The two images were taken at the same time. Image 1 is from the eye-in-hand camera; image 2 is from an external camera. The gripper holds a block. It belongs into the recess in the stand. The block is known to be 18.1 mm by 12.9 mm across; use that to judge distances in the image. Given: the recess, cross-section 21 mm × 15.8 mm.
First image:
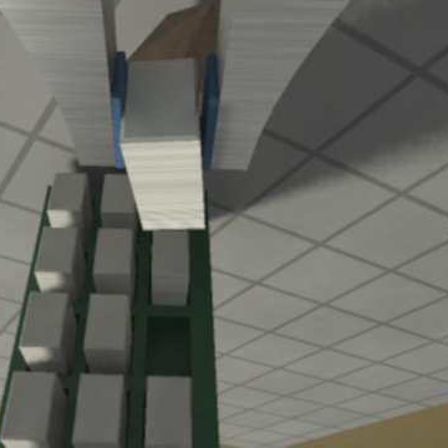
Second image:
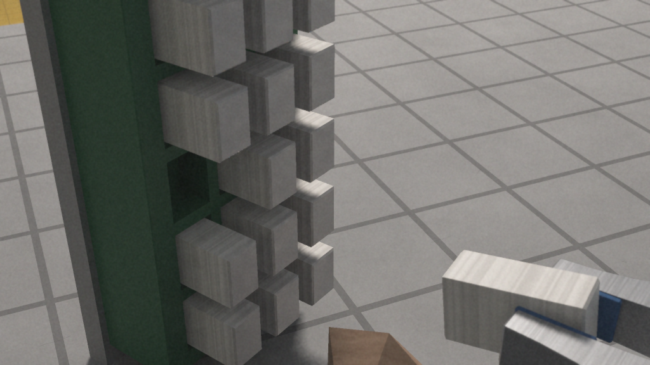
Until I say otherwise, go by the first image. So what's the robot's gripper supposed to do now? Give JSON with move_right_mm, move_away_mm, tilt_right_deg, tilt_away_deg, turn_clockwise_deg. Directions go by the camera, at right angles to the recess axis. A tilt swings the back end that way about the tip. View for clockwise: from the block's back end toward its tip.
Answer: {"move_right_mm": 0.8, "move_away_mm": -0.7, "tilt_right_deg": 6, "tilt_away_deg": 7, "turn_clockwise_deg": 0}
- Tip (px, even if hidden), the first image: [174, 192]
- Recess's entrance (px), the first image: [168, 345]
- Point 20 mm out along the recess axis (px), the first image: [169, 322]
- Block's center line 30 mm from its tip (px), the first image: [161, 108]
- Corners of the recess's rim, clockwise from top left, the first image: [147, 315], [190, 317], [191, 378], [144, 376]
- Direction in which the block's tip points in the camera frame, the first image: [0.10, 0.58, 0.81]
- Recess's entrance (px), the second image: [189, 183]
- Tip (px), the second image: [452, 293]
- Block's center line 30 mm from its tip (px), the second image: [576, 322]
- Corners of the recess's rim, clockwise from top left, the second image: [166, 163], [204, 142], [210, 201], [173, 224]
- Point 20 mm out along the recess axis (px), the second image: [238, 204]
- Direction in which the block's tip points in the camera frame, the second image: [-0.85, -0.15, 0.50]
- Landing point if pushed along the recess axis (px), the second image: [191, 184]
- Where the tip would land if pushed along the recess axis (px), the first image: [166, 343]
